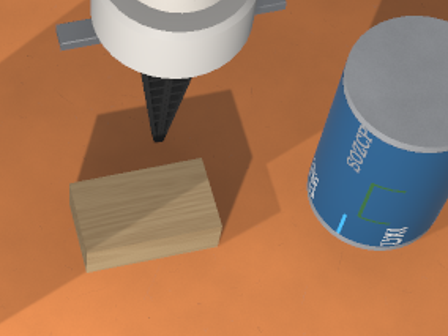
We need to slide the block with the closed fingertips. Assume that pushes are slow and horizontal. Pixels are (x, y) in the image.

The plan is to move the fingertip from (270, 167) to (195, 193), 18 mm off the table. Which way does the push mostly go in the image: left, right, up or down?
left

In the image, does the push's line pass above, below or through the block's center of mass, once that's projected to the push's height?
Through it

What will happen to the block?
It slides along with almost no turn.
